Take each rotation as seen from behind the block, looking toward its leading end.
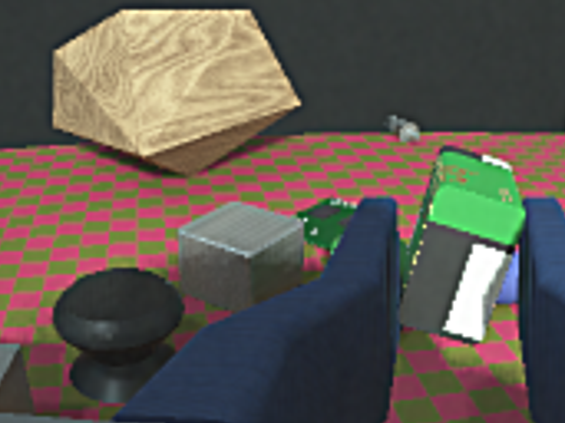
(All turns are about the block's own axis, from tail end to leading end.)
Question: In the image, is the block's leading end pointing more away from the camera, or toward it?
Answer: away
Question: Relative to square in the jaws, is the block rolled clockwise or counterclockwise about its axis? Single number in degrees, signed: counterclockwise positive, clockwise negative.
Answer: -18
